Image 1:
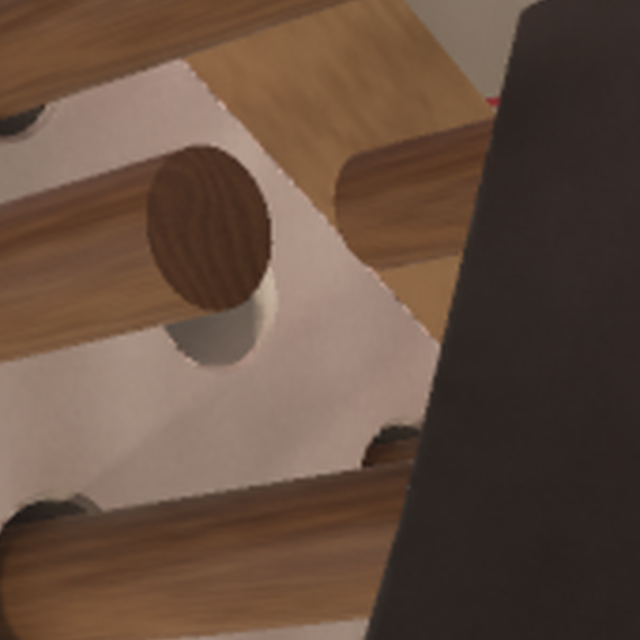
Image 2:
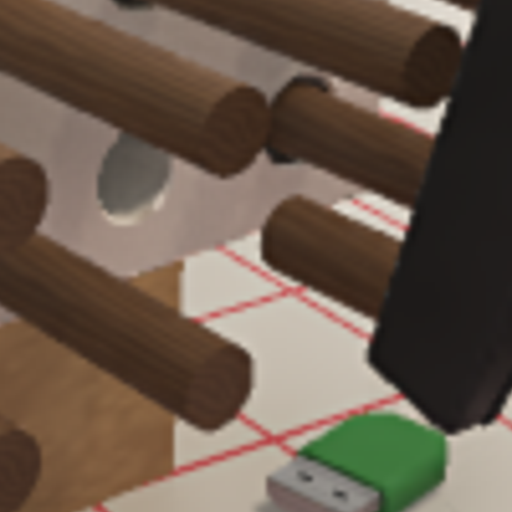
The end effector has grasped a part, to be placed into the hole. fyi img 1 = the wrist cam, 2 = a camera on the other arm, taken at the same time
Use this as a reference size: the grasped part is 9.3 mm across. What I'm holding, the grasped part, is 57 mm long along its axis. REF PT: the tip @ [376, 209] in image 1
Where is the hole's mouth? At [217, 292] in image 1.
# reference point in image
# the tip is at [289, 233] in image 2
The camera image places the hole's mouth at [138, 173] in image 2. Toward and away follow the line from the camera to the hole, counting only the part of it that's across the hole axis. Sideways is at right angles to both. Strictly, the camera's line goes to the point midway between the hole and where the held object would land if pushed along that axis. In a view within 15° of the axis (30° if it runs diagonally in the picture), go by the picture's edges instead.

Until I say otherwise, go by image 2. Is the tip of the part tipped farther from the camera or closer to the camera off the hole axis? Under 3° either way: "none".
none

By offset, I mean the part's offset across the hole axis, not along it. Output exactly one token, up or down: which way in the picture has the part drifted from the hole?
up

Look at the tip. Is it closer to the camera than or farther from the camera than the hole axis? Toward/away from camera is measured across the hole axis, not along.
farther

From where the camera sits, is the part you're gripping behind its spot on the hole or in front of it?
Behind
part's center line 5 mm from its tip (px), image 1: [425, 198]
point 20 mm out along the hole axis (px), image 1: [395, 248]
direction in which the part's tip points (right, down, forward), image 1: [-0.80, 0.25, 0.54]
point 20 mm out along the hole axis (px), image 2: [261, 235]
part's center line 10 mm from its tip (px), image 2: [357, 266]
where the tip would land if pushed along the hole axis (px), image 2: [160, 170]
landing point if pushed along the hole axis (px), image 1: [192, 257]

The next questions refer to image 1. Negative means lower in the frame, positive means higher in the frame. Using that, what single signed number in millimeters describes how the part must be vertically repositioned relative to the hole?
-3 mm

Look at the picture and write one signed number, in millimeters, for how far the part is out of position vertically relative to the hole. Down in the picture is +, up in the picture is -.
-3 mm

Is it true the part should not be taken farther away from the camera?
No
